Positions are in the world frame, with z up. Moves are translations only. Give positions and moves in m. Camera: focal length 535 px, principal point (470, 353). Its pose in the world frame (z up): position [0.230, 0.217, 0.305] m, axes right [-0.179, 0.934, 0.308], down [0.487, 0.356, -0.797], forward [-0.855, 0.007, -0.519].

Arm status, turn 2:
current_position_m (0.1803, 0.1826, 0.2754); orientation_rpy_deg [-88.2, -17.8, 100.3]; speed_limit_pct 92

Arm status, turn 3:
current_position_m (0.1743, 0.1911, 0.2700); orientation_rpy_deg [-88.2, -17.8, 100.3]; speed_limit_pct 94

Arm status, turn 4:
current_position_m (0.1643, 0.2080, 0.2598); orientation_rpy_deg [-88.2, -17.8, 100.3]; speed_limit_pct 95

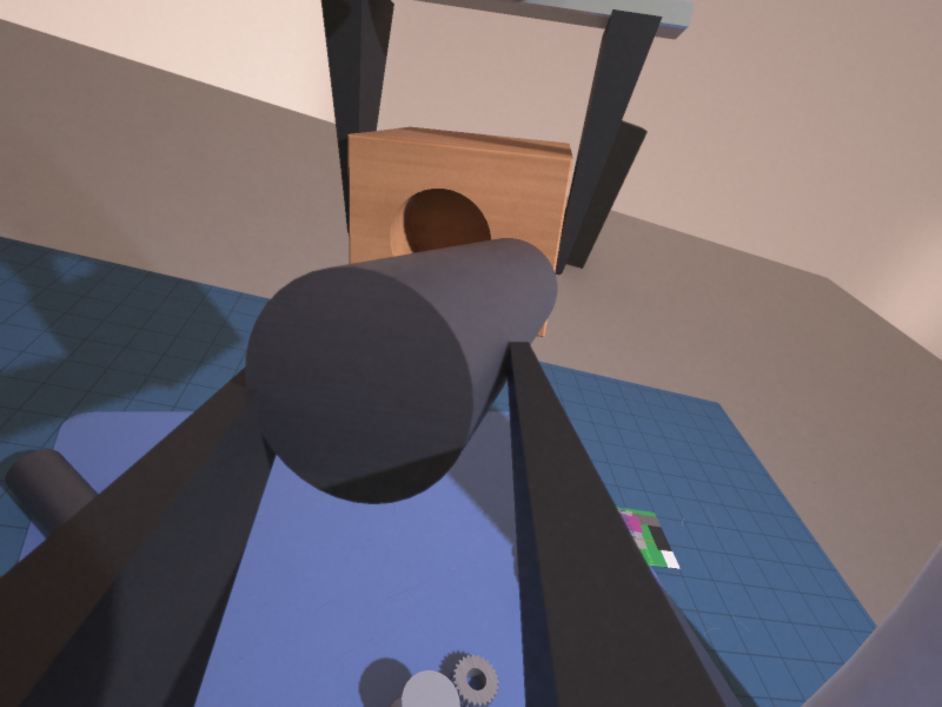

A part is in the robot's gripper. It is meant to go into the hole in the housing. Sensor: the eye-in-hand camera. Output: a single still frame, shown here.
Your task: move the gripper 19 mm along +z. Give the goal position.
(0.1643, 0.2080, 0.2788)
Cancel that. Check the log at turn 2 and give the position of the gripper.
(0.1803, 0.1826, 0.2754)
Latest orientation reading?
[-88.2, -17.8, 100.3]
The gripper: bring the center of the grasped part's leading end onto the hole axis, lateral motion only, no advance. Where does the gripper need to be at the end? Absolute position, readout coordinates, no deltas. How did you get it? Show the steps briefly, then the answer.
Now at (0.1643, 0.2080, 0.2598)
Move by (-0.0004, -0.0228, 0.0045)
x: 0.1643 - 0.0004 = 0.1639
y: 0.2080 - 0.0228 = 0.1852
z: 0.2598 + 0.0045 = 0.2643
So: (0.1639, 0.1852, 0.2643)
